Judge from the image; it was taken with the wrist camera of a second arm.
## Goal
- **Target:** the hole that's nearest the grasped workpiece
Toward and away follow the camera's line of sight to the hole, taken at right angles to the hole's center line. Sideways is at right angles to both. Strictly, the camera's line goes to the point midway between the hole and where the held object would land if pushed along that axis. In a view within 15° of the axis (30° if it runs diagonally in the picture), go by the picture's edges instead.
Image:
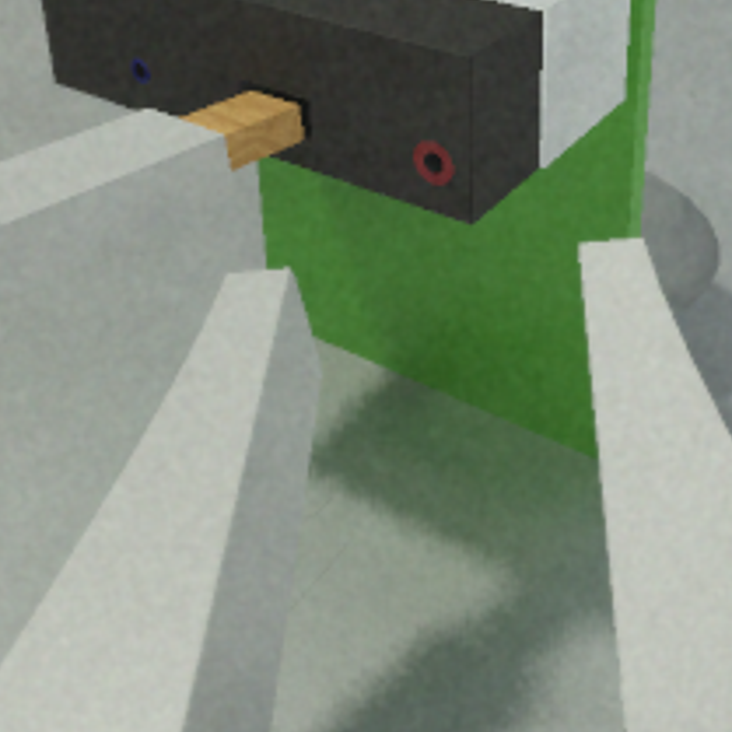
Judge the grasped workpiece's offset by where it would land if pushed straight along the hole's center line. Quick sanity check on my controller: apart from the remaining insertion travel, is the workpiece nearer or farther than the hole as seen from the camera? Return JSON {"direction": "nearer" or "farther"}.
{"direction": "nearer"}
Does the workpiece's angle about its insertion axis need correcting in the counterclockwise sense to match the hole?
No.
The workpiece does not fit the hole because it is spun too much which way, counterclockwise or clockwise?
counterclockwise
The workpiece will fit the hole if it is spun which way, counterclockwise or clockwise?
clockwise
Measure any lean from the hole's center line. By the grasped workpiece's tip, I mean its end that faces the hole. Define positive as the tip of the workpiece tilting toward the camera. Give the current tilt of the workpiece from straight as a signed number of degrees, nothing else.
9
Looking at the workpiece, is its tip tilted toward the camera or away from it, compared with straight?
toward
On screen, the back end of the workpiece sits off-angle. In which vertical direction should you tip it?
Down
